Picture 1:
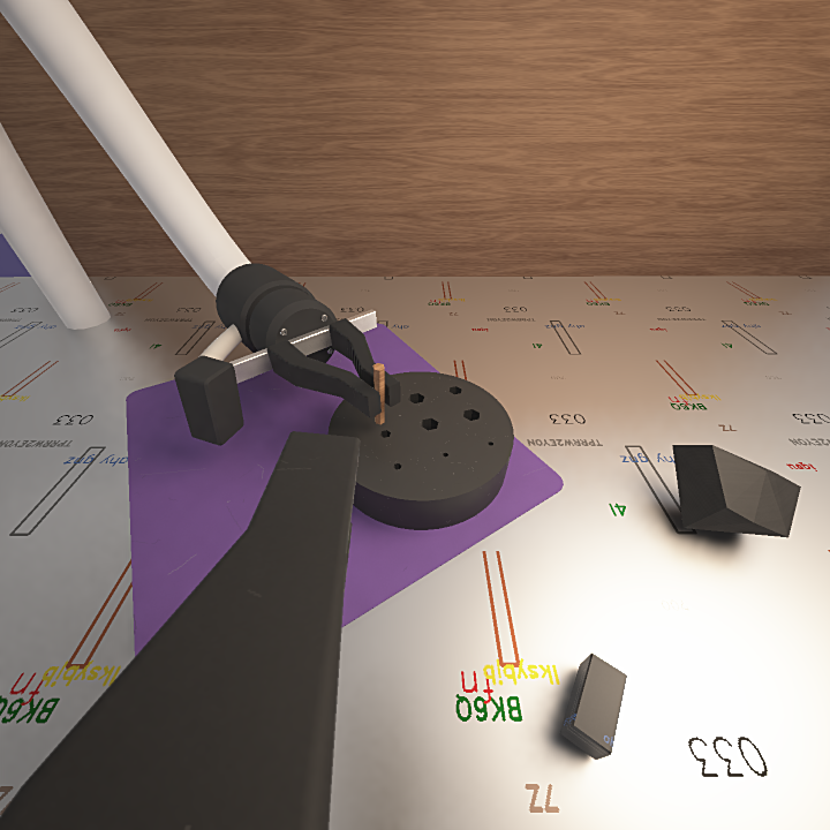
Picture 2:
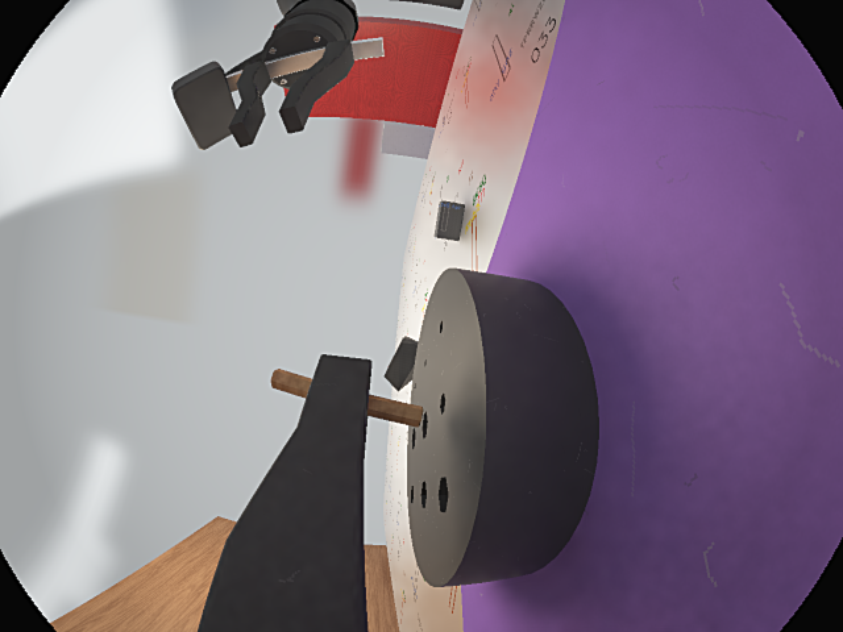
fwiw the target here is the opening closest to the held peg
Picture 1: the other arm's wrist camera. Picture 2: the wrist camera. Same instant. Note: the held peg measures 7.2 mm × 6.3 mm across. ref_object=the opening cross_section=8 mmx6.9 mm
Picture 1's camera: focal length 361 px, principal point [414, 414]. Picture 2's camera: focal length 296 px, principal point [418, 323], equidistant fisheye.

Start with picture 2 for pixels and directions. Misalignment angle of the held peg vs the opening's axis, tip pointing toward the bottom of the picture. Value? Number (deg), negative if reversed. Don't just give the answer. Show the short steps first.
Tip at [421, 417]
50 mm back along its center line: [277, 378]
If it were straight, that would be at [270, 400]
The difference has a component of 22.3 px toward the top of the picture
At about 2.96 px/mm, that's 22.3 / 2.96 = 7.5 mm
Its tail end leans asin(7.5 / 50) = 9° that way, so its tip points toward the bottom of the picture
Final answer: 9

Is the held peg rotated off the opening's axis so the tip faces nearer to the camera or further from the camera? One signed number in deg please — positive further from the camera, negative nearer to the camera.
-3

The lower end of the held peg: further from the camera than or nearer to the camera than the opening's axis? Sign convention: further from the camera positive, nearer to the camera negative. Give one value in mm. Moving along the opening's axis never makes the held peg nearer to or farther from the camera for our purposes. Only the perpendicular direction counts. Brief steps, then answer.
Picture 2: tip at [421, 417], opening at [442, 403]
Picture 1: tip at [379, 421], opening at [385, 433]
Let g be the gap along the axis, d the offset away from picture 2's camera, and s the offset downward in picture 2
s ≈ 5.0 mm
In picture 2 it looks 6.7 mm out along the axis: 0.97 g + 0.23 d - 0.01 s = 6.7
In picture 1 it looks -3.2 mm across the axis (right is positive): 1.0 d + 0.09 s = -3.2
Solving: g = 7.8 mm, d = -3.6 mm
Final answer: -3.6
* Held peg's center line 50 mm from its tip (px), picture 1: [378, 368]
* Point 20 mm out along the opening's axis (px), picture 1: [383, 412]
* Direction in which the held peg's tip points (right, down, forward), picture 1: [-0.06, 0.64, 0.77]
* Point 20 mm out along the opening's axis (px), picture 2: [384, 399]
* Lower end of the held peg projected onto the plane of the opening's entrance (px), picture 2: [444, 418]
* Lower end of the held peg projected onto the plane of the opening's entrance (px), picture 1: [380, 429]

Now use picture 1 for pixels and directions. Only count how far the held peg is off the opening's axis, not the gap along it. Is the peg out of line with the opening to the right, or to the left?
left

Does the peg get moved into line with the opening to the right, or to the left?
right

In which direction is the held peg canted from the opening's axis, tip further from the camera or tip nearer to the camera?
Further

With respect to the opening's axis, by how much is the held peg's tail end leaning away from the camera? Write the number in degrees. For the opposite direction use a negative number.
-9
